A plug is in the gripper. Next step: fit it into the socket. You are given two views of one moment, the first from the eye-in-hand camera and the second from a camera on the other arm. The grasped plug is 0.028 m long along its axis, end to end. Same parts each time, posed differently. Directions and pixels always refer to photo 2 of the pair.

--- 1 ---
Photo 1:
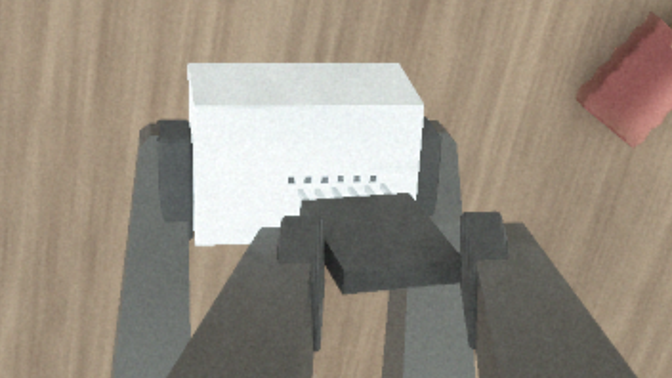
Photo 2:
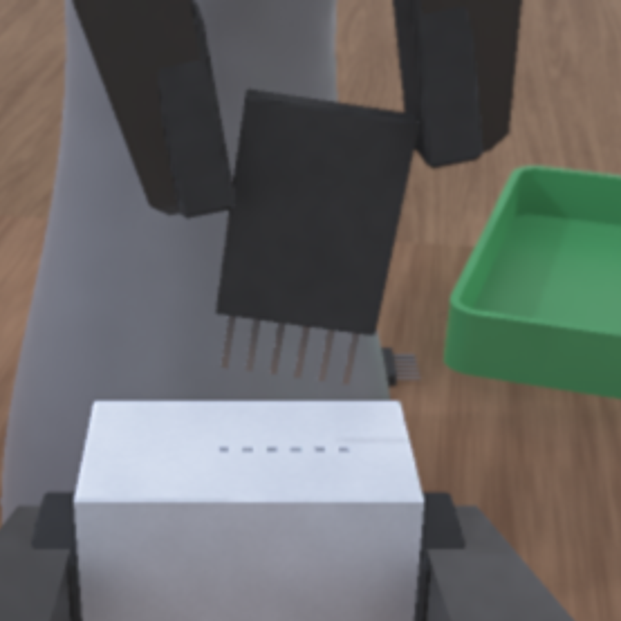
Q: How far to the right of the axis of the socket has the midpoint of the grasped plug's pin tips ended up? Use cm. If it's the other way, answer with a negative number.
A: 0.00

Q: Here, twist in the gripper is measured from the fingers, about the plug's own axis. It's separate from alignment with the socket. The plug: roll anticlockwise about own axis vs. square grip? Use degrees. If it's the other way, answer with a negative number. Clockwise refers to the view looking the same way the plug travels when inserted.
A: -5.8

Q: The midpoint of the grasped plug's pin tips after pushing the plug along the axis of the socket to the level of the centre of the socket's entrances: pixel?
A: (283, 440)

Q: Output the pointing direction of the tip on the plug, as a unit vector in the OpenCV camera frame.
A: [-0.14, 0.84, 0.53]

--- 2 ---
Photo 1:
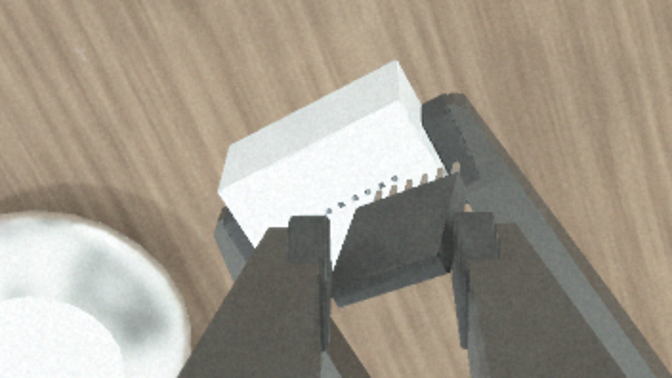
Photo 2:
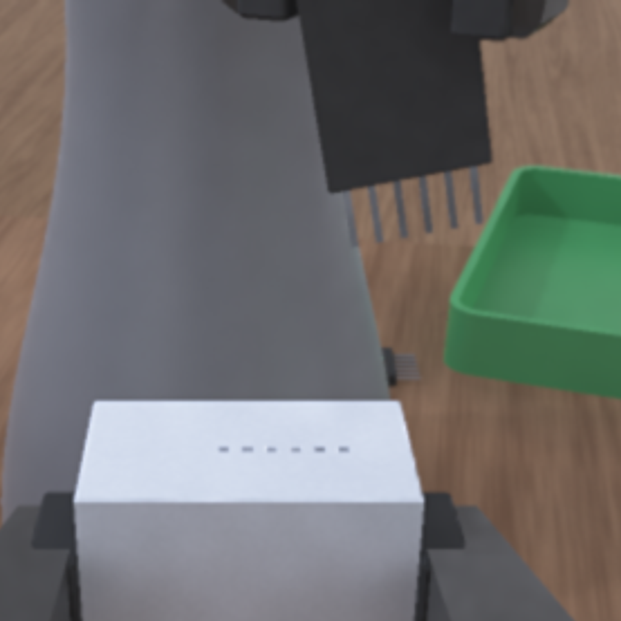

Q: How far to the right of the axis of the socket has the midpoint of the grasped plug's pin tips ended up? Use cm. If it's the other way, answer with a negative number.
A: 1.26

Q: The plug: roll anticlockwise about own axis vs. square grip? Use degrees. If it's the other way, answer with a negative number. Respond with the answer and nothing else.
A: 25.6

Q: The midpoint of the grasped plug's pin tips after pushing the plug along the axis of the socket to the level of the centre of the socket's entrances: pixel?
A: (403, 418)

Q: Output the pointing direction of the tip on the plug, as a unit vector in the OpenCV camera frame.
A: [0.20, 0.84, 0.50]

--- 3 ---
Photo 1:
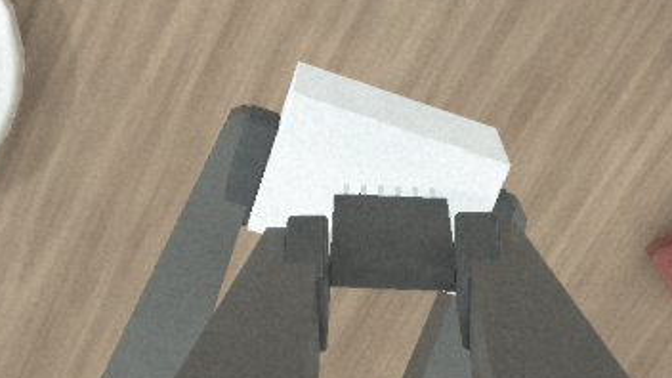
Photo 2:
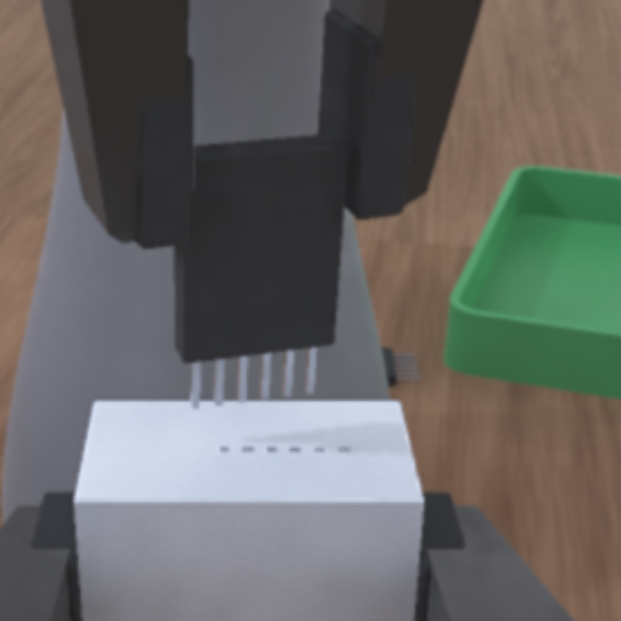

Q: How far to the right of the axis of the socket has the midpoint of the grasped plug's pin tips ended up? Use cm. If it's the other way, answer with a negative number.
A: -0.33

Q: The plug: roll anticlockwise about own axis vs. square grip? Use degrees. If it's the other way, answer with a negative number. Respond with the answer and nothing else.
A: -3.9

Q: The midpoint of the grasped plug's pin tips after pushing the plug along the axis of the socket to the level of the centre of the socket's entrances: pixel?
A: (252, 432)

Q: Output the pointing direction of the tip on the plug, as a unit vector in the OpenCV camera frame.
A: [-0.02, 0.80, 0.61]

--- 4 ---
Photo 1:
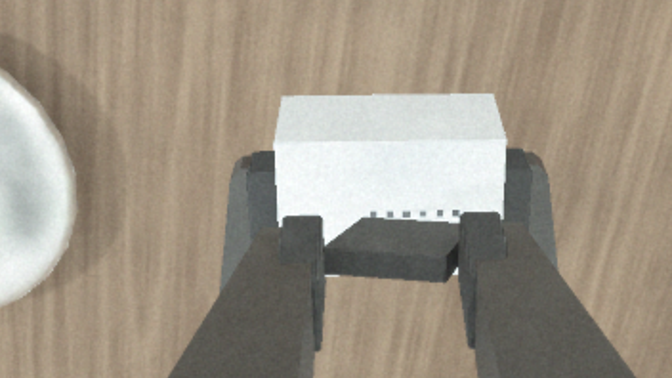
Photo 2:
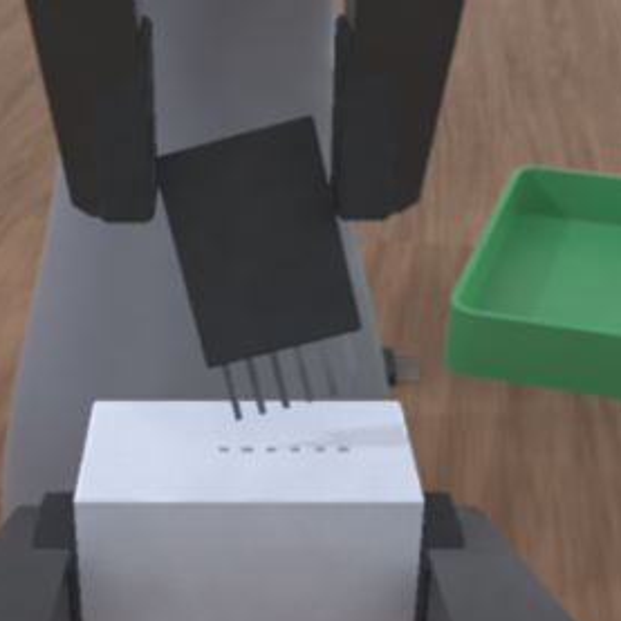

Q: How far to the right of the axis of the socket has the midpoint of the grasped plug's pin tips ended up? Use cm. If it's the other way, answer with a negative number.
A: 0.14

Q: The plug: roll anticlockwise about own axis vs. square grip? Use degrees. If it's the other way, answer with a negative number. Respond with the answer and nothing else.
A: -1.8

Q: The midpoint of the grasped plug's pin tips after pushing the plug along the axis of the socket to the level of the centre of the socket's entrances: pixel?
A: (297, 445)

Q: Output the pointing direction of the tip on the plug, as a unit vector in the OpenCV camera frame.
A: [0.25, 0.93, 0.28]

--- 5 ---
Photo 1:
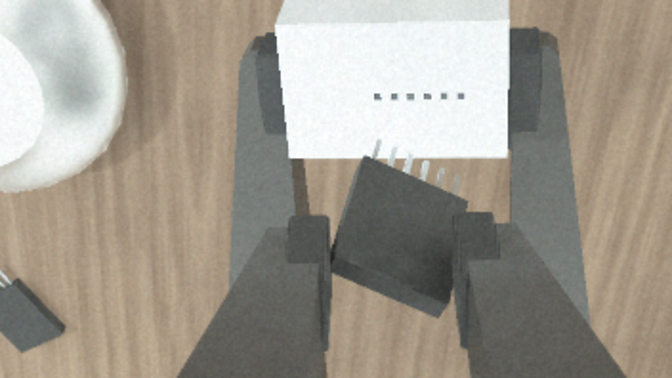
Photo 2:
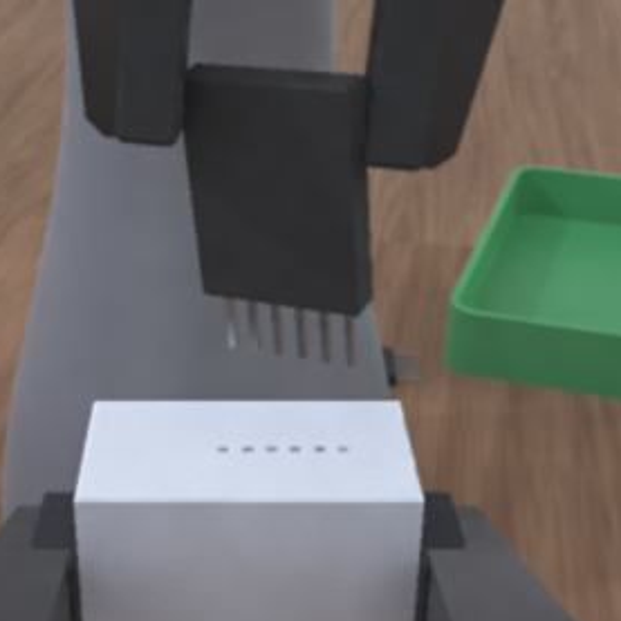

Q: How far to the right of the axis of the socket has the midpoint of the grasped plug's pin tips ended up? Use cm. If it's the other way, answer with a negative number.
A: 0.06

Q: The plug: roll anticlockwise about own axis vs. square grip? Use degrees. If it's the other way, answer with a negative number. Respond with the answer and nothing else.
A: -23.7

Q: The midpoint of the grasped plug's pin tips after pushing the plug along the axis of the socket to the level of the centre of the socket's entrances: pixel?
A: (288, 465)

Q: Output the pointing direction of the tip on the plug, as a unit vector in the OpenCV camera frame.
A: [0.10, 0.77, 0.63]

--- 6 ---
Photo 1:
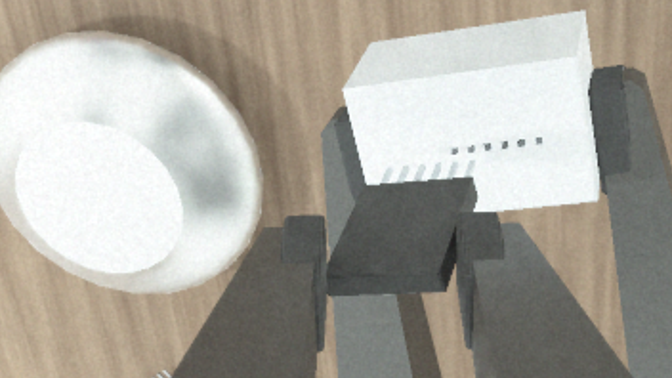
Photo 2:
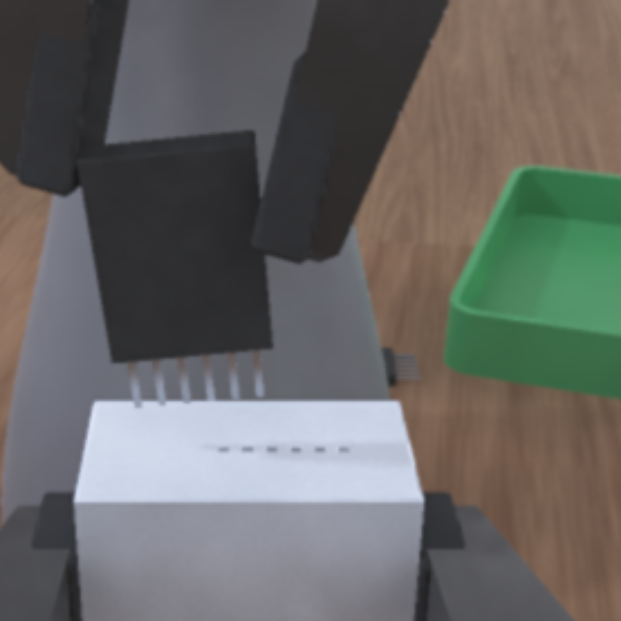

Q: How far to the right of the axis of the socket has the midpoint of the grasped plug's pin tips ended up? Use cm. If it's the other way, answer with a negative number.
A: -0.89

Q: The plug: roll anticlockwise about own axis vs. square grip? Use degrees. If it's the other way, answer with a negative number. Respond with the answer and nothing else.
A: 14.9

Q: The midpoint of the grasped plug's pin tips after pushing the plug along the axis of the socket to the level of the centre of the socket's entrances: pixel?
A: (199, 446)

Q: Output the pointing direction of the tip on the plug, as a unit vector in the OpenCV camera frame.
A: [0.09, 0.77, 0.63]
